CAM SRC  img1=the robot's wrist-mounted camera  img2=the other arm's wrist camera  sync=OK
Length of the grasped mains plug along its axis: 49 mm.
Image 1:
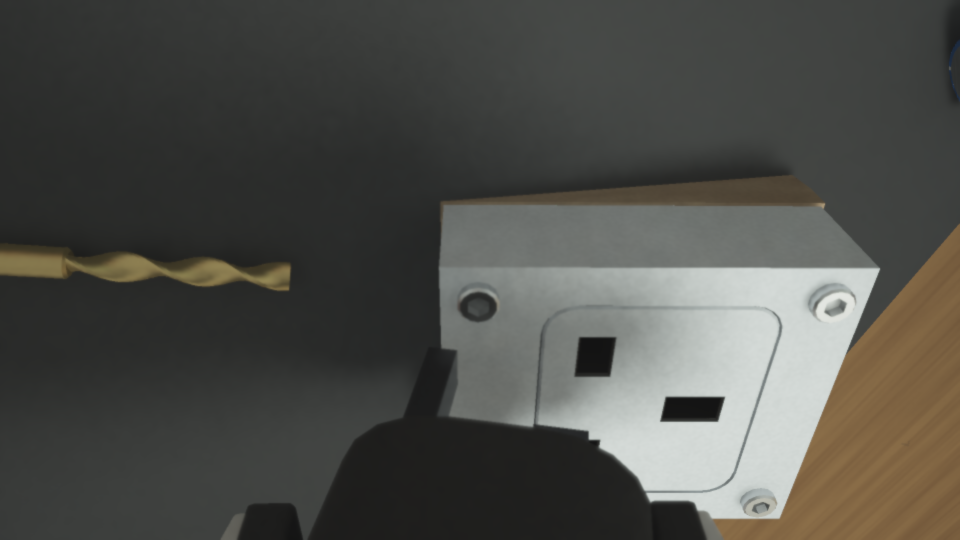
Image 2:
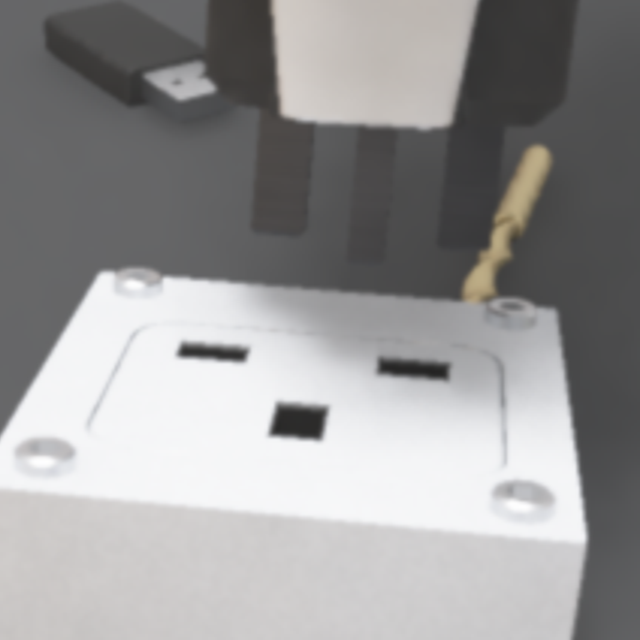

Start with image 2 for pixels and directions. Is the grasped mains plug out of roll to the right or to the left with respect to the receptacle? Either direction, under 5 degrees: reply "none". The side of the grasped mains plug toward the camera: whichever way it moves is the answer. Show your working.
Across its tip, its midline runs from (244, 241) to (493, 262)
Matched to the receptacle, that would run from (244, 241) to (493, 262)
So it's rolled about 0°
Answer: none
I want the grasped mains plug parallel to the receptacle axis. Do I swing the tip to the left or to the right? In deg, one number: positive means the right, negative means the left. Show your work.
Tip at (367, 251)
10 mm back along its center line: (376, 161)
If it were straight, that would be at (375, 164)
The difference has a component of 1.3 px to the right
At about 9.01 px/mm, that's 1.3 / 9.01 = 0.1 mm
Its tail end leans asin(0.1 / 10) = 1° that way, so its tip points to the left
Answer: 1
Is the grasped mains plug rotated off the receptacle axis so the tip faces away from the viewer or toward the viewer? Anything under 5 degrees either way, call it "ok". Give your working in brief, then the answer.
If it were straight, the grasped mains plug would be seen about 73° from end-on
It's seen about 83° from end-on
Its tail end leans 83 - 73 = 10° away from the viewer, so its tip points toward the viewer
Answer: toward
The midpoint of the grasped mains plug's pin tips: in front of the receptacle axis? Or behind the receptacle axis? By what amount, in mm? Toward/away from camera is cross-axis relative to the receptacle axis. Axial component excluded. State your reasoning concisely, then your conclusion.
Image 2: tip at (367, 251), receptacle at (305, 392)
Image 1: tip at (509, 428), receptacle at (646, 409)
Let g be the gap along the axis, d the offset away from image 2's camera, and s the offset to the right in image 2
s ≈ 5.6 mm
In image 2 it looks 16.4 mm out along the axis: 0.93 g + 0.38 d - 0.01 s = 16.4
In image 1 it looks -19.8 mm across the axis (right is positive): -0.95 d + 0.31 s = -19.8
Solving: g = 8.4 mm, d = 22.7 mm
Answer: 22.7 mm behind
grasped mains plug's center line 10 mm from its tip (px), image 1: (499, 482)
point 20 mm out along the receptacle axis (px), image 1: (678, 514)
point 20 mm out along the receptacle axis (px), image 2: (318, 205)
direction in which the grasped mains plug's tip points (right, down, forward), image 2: [-0.07, 0.95, 0.30]
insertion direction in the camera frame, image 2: [-0.04, 0.88, 0.47]
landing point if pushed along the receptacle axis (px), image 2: (361, 322)
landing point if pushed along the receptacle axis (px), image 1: (506, 388)
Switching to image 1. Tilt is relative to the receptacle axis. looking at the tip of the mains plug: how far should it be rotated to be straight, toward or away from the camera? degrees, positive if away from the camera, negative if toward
-3°
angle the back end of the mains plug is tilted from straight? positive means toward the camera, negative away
+3°
